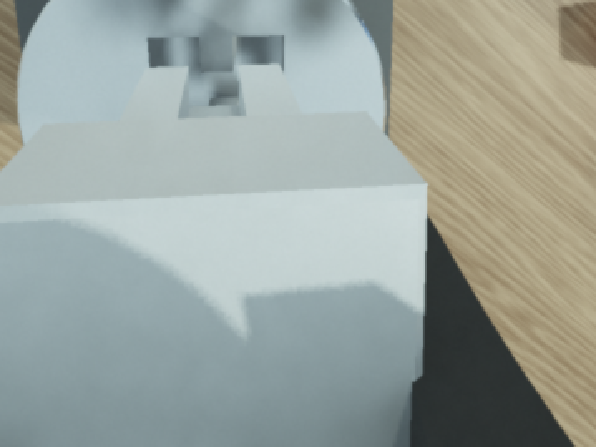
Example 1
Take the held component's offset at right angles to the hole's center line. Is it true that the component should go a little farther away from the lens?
No
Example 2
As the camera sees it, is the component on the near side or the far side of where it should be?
the far side
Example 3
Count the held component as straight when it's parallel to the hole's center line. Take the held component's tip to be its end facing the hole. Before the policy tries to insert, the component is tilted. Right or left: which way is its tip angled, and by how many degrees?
Left, 2.6 degrees
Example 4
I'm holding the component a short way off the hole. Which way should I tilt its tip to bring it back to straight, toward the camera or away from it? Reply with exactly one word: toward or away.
toward
